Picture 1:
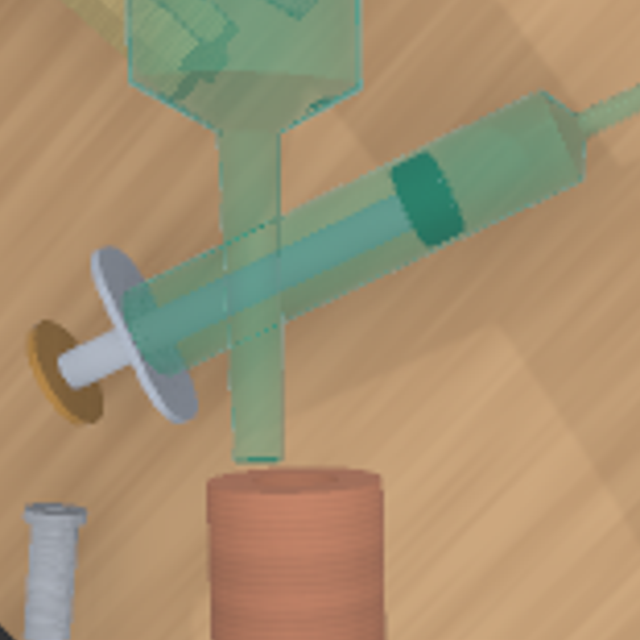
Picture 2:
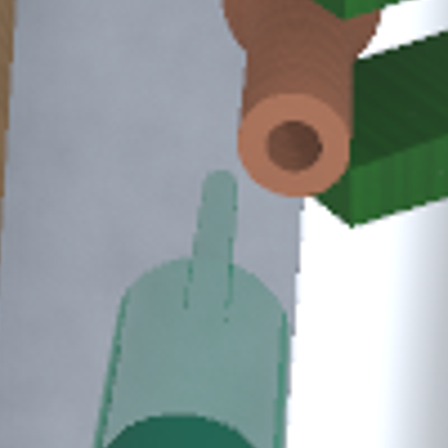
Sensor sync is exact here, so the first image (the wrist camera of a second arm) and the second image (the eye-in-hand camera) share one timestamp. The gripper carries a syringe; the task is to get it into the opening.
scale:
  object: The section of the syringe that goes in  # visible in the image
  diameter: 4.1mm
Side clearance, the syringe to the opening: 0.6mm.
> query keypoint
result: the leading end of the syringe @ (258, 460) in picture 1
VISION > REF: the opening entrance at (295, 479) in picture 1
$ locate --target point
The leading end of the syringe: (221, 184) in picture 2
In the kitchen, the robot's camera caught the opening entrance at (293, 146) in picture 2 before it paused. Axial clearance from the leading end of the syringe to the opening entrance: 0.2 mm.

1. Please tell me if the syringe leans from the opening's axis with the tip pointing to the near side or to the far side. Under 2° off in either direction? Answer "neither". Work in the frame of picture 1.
neither
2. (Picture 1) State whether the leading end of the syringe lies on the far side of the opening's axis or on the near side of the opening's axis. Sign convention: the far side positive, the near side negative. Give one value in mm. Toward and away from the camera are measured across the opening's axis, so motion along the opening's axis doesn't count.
8.0
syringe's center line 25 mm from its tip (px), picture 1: (247, 82)
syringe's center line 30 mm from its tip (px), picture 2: (199, 368)
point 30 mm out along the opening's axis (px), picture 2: (283, 328)
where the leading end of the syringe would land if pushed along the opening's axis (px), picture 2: (221, 183)
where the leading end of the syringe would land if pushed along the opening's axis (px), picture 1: (258, 463)
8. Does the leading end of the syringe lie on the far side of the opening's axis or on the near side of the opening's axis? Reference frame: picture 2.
far side
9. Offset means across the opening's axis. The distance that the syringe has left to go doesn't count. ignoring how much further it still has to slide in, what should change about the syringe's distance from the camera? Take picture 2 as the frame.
make it closer
